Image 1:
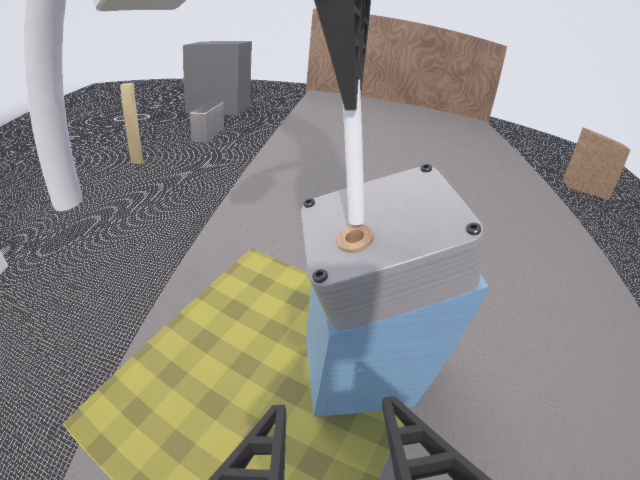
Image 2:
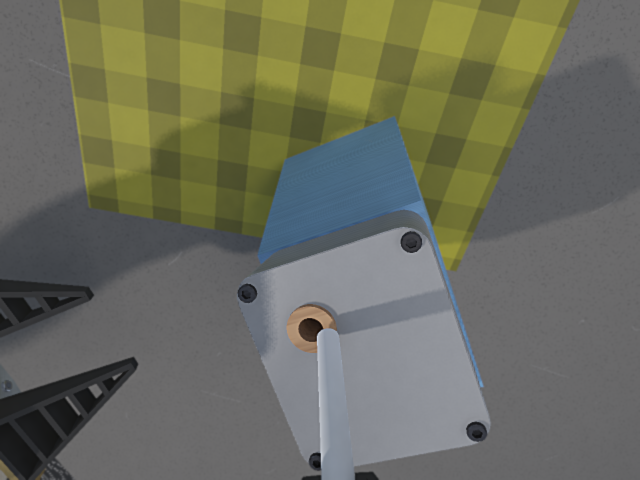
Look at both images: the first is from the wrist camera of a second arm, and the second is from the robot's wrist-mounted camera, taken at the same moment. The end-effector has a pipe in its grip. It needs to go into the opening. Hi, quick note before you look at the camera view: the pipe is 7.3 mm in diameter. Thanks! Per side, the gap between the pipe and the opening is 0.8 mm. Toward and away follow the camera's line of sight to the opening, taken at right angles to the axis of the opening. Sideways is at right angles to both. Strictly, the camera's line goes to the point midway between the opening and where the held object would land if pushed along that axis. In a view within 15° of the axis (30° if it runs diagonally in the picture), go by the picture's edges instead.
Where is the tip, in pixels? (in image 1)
x=356, y=221

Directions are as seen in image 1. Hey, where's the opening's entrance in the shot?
x=354, y=236

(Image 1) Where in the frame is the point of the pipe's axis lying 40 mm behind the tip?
x=353, y=135

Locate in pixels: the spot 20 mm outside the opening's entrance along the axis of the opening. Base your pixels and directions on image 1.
x=343, y=200

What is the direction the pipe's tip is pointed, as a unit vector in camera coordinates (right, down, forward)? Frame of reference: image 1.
[0.07, 0.87, 0.49]

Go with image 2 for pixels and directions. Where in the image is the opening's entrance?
x=310, y=330

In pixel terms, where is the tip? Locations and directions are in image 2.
x=328, y=337

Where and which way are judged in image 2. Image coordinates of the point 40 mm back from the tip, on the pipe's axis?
x=335, y=436

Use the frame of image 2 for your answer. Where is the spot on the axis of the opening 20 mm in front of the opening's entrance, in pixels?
x=296, y=359

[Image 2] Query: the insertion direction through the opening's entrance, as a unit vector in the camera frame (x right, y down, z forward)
[0.19, -0.23, 0.95]

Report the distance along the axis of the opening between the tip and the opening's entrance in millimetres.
3.4 mm

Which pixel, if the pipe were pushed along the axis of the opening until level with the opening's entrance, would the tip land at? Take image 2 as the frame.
x=329, y=333

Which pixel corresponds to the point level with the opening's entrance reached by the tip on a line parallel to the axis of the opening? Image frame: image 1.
x=357, y=227

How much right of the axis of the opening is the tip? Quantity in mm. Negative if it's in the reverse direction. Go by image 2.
6.2

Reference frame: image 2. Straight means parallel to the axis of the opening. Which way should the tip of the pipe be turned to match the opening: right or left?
Right

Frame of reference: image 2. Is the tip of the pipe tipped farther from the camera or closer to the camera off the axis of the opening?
Closer

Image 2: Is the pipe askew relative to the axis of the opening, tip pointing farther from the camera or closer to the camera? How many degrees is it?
Closer, 4°
